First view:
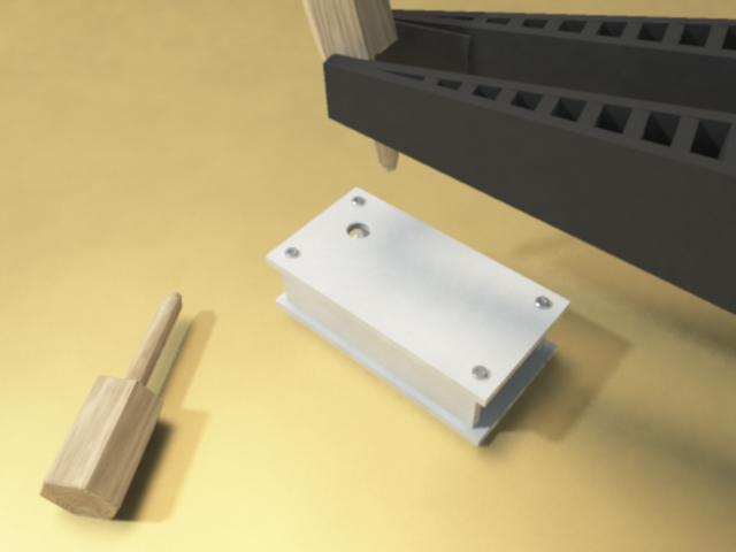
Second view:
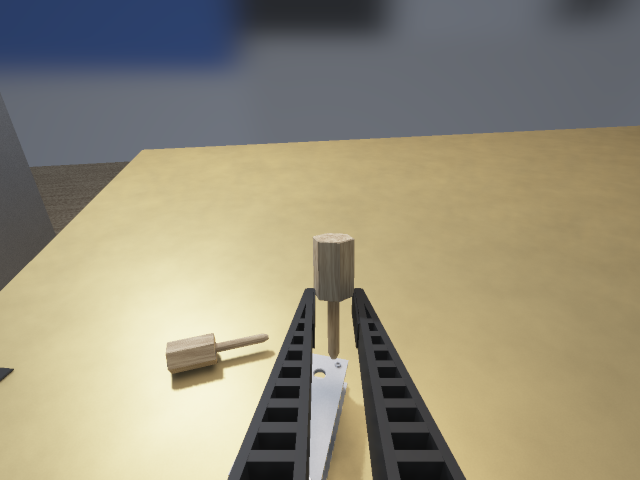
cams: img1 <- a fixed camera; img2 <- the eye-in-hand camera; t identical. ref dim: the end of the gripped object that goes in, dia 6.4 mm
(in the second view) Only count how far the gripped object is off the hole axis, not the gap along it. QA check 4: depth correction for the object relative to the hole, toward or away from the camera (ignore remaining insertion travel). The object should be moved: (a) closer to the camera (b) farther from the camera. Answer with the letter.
b

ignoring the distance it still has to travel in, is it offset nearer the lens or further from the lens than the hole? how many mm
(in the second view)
nearer the lens, 7 mm

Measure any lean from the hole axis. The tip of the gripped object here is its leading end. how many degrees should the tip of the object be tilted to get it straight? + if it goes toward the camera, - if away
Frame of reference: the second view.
-13°

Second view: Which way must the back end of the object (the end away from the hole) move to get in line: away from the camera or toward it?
Toward it

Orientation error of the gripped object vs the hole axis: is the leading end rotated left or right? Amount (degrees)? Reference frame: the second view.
1 degree right

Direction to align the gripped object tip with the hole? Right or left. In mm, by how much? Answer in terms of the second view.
8 mm left

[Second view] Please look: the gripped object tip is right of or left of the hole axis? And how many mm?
8 mm right
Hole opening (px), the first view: (359, 229)
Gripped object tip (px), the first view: (390, 168)
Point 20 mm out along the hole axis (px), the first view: (355, 177)
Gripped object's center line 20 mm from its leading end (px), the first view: (373, 106)
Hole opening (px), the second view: (319, 373)
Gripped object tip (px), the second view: (333, 357)
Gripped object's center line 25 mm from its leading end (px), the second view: (333, 315)
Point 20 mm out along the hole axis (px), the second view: (319, 348)
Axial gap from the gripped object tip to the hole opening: 20 mm
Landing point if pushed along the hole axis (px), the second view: (333, 384)
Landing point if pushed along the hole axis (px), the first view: (391, 221)
